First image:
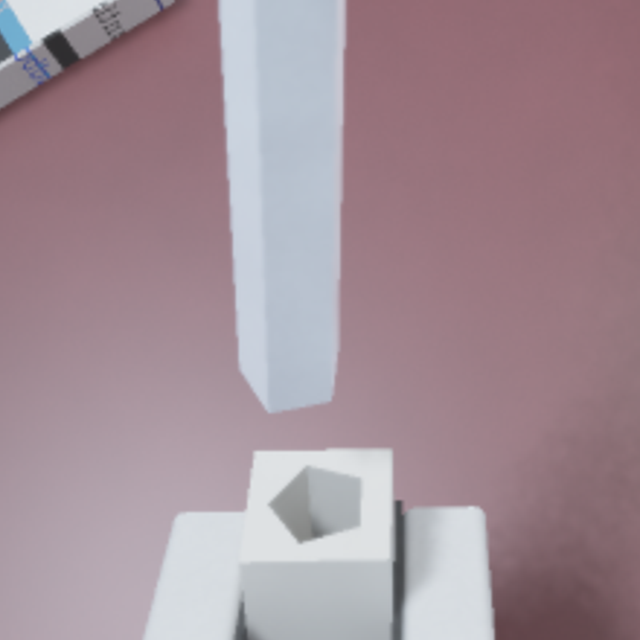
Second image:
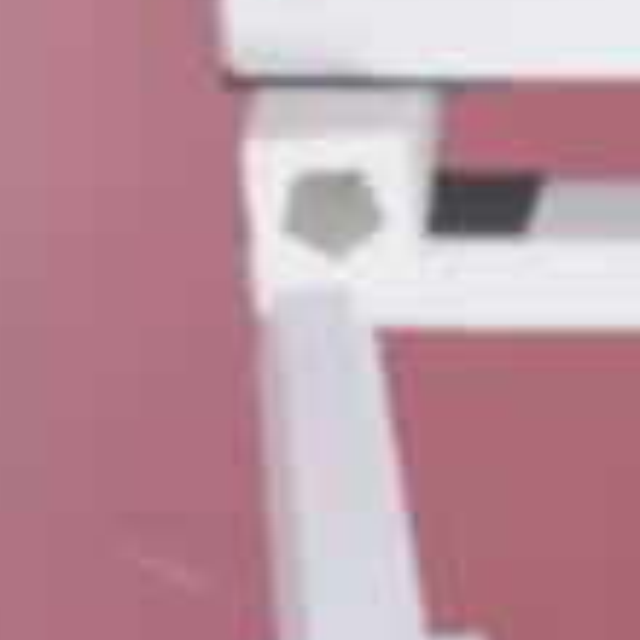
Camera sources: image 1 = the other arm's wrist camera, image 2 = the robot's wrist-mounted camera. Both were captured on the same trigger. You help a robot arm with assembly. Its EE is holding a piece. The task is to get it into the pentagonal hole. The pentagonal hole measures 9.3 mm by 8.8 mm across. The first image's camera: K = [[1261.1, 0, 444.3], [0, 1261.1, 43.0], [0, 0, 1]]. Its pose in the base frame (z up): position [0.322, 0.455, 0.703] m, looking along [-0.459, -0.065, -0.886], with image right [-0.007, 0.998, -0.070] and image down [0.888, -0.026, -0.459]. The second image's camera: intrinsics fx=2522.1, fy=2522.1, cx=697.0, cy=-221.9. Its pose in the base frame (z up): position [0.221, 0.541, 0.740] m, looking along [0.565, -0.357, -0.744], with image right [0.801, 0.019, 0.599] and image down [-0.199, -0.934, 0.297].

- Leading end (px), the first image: [292, 374]
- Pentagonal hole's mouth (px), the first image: [319, 502]
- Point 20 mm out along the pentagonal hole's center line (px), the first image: [307, 338]
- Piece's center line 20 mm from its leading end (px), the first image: [289, 212]
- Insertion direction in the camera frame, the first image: [0.00, 0.88, 0.48]
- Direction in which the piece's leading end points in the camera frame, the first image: [-0.06, 0.79, 0.61]
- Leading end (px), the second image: [315, 329]
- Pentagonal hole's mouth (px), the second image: [332, 212]
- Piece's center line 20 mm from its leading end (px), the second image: [331, 459]
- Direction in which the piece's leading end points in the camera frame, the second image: [-0.20, -0.24, 0.95]
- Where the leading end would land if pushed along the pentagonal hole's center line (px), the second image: [334, 228]
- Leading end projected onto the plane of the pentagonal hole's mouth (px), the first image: [302, 503]

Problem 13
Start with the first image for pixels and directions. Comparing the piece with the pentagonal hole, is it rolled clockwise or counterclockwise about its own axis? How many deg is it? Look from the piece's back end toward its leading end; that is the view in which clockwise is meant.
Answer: Clockwise, 3.1 degrees

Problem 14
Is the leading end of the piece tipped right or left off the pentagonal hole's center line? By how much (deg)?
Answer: Left, 2.5 degrees

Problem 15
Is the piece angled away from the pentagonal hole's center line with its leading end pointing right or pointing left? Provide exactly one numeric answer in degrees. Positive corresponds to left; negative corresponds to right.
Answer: 2.5

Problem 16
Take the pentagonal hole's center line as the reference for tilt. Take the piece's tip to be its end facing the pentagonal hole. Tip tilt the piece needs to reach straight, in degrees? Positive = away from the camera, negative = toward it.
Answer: -9.5°

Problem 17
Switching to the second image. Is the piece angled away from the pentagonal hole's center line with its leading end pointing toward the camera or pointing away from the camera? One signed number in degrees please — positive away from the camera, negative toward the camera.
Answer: 6.0
